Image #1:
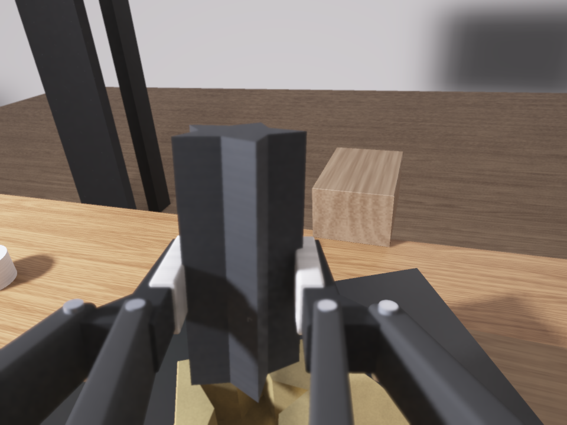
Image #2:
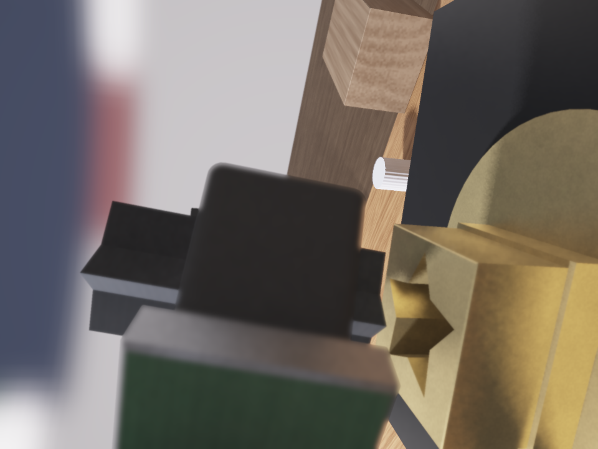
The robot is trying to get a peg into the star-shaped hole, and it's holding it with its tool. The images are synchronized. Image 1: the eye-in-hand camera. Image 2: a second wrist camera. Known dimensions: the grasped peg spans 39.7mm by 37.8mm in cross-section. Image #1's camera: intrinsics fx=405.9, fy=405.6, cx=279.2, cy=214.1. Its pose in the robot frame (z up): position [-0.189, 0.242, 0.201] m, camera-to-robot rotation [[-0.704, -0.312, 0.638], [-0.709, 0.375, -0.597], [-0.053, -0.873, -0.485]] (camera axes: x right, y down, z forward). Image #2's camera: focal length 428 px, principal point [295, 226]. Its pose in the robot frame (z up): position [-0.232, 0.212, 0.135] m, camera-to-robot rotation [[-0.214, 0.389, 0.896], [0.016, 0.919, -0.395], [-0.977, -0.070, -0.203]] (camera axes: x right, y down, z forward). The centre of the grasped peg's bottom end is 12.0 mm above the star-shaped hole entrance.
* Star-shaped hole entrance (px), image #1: [248, 401]
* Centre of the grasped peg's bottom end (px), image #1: [243, 361]
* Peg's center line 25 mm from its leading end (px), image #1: [241, 303]
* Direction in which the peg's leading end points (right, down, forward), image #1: [-0.01, 0.94, 0.34]
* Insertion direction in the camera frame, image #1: [0.05, 0.87, 0.49]
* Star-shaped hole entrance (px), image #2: [413, 321]
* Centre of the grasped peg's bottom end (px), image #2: [368, 309]
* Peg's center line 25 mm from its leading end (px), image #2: [294, 296]
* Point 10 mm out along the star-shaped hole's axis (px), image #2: [384, 320]
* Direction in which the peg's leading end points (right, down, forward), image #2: [0.98, 0.19, 0.08]
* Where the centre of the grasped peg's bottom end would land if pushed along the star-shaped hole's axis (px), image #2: [402, 310]
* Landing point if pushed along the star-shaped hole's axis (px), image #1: [246, 382]
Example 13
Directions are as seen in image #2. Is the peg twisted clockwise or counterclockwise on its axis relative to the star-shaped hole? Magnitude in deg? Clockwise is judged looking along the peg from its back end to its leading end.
9.7 degrees clockwise
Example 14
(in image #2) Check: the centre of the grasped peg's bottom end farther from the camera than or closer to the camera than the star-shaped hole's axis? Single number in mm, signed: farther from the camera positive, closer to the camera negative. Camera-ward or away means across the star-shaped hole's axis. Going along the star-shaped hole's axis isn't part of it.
7.7
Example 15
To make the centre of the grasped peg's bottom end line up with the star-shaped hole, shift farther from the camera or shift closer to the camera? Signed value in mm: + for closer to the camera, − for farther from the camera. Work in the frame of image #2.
7.7
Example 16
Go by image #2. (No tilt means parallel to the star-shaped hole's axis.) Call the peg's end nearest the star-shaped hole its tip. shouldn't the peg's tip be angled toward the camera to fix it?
no
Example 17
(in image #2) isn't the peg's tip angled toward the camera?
yes
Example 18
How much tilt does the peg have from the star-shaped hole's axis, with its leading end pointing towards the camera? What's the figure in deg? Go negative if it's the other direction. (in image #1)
8.4
